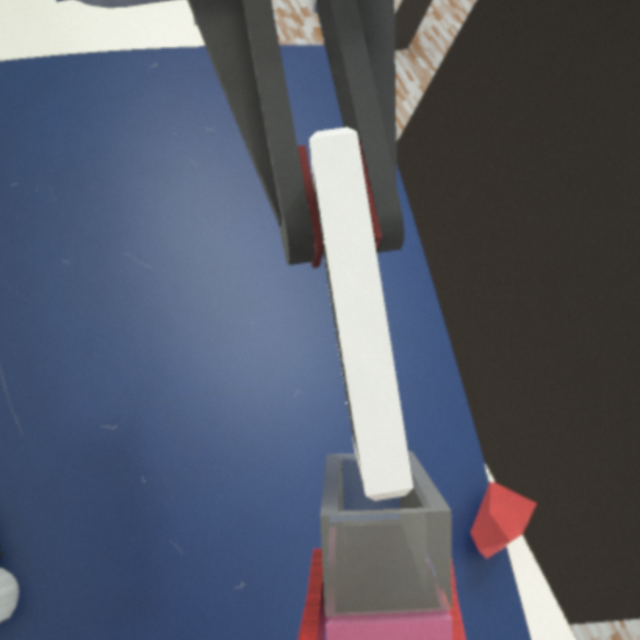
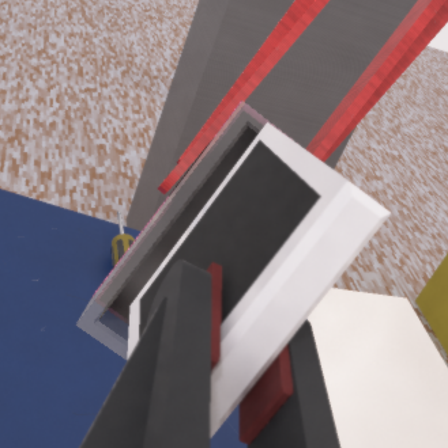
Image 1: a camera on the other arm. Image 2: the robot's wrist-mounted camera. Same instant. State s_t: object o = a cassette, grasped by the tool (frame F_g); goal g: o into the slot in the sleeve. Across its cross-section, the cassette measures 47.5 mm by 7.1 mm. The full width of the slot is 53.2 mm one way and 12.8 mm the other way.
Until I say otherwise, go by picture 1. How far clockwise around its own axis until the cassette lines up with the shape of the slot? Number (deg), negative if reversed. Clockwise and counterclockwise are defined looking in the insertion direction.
1
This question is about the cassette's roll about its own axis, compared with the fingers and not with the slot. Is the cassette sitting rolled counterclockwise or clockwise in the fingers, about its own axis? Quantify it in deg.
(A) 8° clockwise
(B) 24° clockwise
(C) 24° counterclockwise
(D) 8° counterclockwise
A
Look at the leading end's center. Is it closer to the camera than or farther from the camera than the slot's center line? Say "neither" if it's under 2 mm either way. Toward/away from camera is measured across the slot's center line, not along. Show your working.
Picture 1: leading end at (379, 471), slot at (376, 476)
Picture 2: leading end at (210, 224), slot at (195, 244)
Let g be the gap along the axis, d the offset away from picture 1's camera, and s the offset to the right in picture 1
s ≈ 0.7 mm
In picture 1 it looks 1.0 mm out along the axis: 0.98 g + 0.19 d = 1.0
In picture 2 it looks -4.7 mm out along the axis: 0.24 g + 0.82 d - 0.51 s = -4.7
Solving: g = 2.2 mm, d = -5.9 mm
So: closer
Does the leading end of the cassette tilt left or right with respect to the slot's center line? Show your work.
Leading end at (379, 471)
50 mm back along its center line: (336, 198)
If it were straight, that would be at (371, 195)
The difference has a component of 35.4 px left
At about 5.54 px/mm, that's 35.4 / 5.54 = 6.4 mm
Its tail end leans asin(6.4 / 50) = 7° that way, so its leading end points right
So: right
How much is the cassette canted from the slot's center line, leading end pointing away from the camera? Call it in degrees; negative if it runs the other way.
1
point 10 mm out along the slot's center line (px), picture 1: (374, 424)
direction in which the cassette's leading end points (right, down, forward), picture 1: [0.16, 0.99, 0.05]
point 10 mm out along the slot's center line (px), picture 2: (193, 257)
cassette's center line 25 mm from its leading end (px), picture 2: (224, 264)
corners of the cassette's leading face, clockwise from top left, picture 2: (267, 129), (285, 143), (156, 313), (138, 301)
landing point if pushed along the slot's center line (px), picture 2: (210, 221)
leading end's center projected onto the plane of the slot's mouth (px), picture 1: (380, 482)
